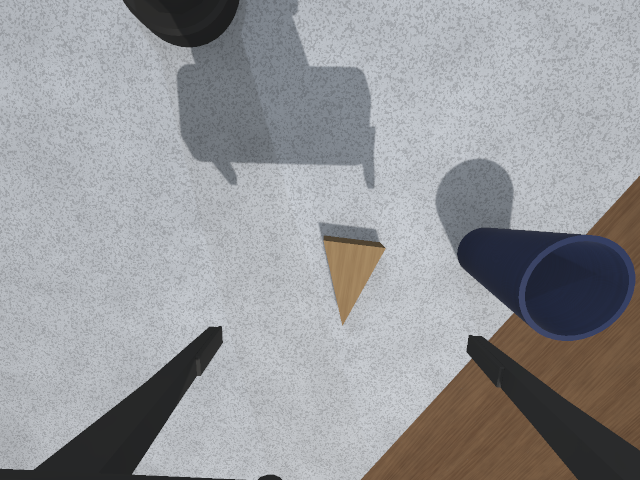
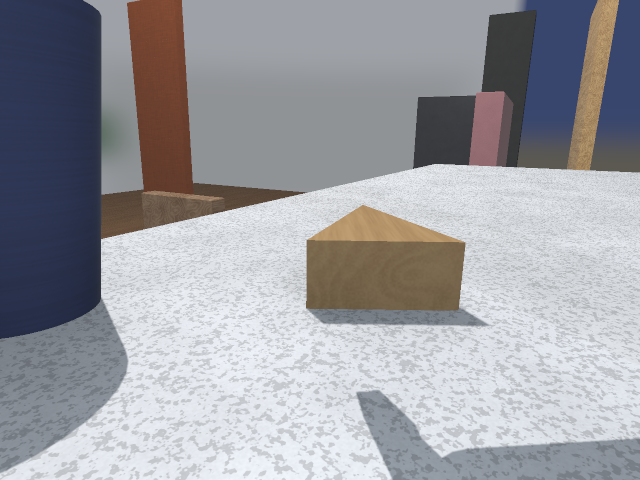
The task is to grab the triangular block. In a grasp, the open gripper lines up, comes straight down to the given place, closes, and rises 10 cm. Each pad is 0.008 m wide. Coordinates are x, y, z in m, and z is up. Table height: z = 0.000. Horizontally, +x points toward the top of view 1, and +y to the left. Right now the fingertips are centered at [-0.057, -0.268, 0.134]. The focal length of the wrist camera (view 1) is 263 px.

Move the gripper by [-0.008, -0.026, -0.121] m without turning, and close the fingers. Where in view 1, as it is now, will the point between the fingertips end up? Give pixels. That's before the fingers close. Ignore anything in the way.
[363, 271]

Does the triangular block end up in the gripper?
Yes
